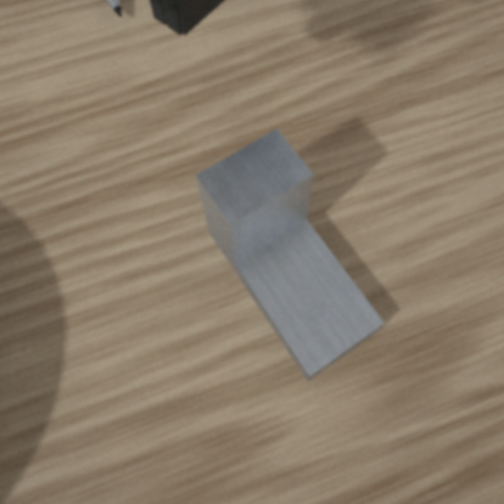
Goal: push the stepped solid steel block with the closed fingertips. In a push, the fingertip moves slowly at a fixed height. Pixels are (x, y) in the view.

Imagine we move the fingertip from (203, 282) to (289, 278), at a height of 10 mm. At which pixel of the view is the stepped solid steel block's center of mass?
(273, 237)

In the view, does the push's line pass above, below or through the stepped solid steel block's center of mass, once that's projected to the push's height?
Below it

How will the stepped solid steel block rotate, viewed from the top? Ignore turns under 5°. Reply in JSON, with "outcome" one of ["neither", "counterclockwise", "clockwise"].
{"outcome": "counterclockwise"}
